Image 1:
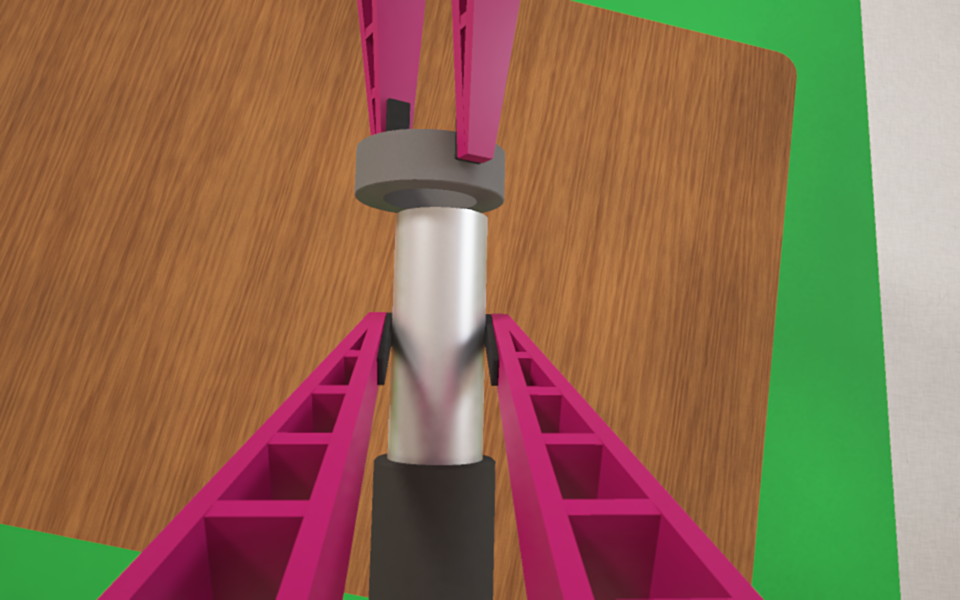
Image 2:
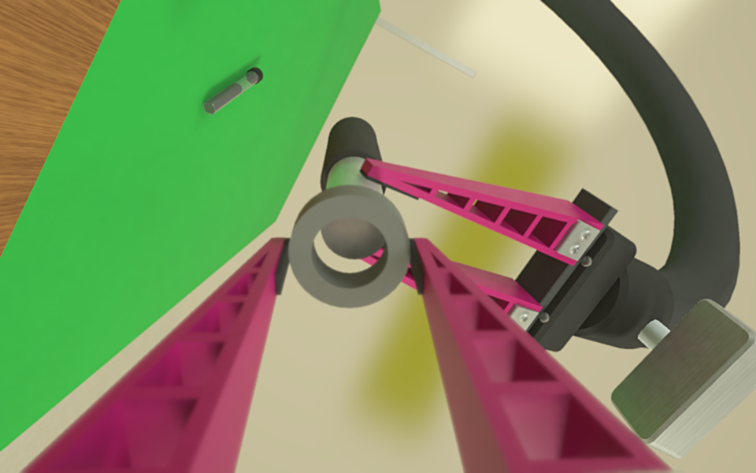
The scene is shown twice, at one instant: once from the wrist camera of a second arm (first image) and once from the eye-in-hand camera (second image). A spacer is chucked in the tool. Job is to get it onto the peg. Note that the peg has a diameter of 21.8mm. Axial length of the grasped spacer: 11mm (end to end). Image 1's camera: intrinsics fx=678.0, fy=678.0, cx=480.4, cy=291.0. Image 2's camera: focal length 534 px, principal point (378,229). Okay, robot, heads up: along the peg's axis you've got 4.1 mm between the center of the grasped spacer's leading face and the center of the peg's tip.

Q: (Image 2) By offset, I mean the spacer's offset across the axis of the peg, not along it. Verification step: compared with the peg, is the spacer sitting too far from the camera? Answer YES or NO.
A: YES

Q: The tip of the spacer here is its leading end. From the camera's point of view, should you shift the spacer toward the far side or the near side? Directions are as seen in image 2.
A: The near side

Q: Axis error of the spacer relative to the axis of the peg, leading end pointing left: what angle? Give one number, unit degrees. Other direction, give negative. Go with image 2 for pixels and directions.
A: 0

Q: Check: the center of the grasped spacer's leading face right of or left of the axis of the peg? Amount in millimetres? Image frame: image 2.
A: 2 mm left

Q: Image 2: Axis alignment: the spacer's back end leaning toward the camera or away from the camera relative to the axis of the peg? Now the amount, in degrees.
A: 0°

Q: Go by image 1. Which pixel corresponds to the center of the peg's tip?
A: (441,217)

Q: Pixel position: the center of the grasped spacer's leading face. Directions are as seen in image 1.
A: (430,200)

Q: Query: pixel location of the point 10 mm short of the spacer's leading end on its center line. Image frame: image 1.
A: (431,159)

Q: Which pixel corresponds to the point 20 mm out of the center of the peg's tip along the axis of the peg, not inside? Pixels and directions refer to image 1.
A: (444,136)

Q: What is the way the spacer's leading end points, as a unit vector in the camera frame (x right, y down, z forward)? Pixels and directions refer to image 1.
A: [-0.02, 0.99, -0.11]

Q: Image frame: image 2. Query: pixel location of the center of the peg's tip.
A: (355,227)

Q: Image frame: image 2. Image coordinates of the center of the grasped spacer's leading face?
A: (349,239)

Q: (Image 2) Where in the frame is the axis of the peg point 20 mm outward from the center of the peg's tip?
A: (355,251)

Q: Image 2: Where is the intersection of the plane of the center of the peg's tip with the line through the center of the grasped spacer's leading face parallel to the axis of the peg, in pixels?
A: (349,235)

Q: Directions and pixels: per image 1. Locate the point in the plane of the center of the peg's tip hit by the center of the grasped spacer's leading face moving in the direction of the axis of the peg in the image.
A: (429,217)
